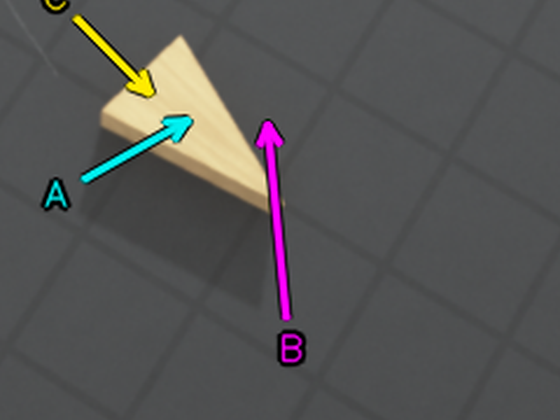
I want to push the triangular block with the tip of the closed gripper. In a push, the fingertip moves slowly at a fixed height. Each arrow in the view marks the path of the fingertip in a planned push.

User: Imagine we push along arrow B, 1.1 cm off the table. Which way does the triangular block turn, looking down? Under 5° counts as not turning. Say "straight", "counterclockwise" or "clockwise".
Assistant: counterclockwise
